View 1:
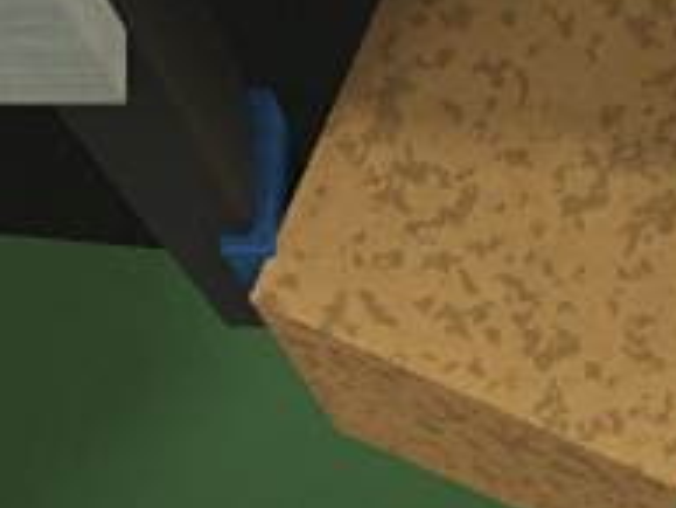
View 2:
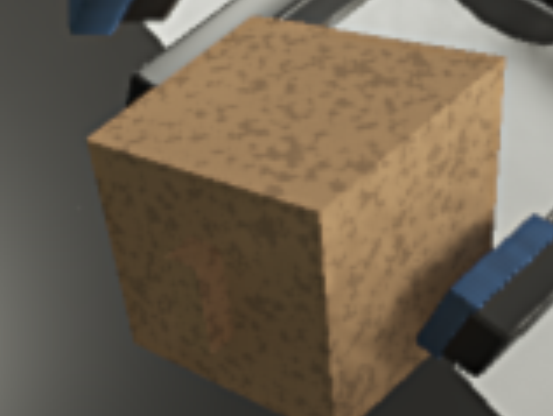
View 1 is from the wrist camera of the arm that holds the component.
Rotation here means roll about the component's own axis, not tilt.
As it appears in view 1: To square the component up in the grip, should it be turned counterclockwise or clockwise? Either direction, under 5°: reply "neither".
Counterclockwise

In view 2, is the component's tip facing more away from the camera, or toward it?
Toward
